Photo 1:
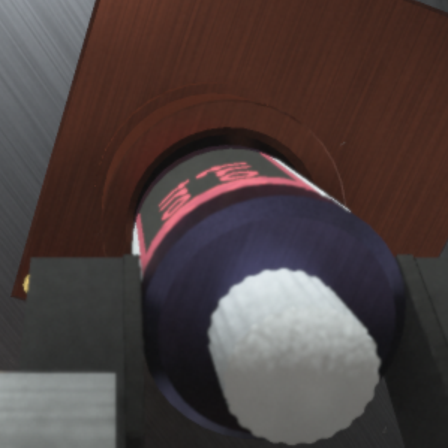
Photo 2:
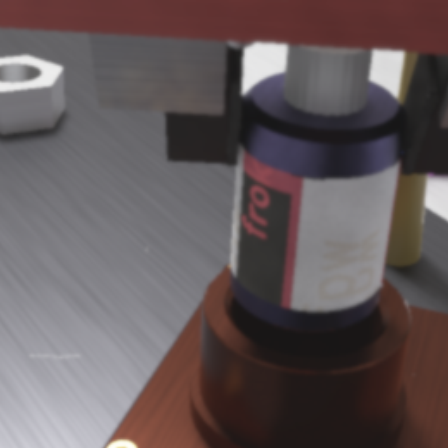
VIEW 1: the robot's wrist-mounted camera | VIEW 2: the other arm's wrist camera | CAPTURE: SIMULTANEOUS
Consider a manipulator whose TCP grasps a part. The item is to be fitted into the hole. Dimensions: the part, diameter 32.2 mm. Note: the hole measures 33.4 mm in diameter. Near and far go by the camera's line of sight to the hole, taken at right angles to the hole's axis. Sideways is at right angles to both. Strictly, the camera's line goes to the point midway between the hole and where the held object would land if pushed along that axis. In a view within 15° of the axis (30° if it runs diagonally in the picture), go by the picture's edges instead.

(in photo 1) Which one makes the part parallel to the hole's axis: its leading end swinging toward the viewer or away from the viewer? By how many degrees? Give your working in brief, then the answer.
Leading end at [221, 235]
50 mm back along its center line: [284, 348]
If it were straight, that would be at [284, 340]
The difference has a component of 7.1 px away from the viewer
At about 7.99 px/mm, that's 7.1 / 7.99 = 0.9 mm
Its rear end leans asin(0.9 / 50) = 1° that way, so its leading end points toward the viewer
Answer: away, 1 deg
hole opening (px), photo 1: [223, 228]
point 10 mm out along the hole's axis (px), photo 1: [231, 241]
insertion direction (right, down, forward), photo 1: [0.00, -0.37, 0.93]
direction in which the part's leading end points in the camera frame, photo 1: [0.00, -0.39, 0.92]
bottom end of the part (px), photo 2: [304, 291]
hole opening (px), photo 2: [306, 305]
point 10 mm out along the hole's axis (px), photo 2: [310, 266]
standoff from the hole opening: 3.9 mm
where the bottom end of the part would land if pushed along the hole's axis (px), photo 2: [302, 306]
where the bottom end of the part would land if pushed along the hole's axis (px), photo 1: [218, 230]
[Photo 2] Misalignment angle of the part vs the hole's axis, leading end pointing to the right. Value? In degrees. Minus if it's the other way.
0
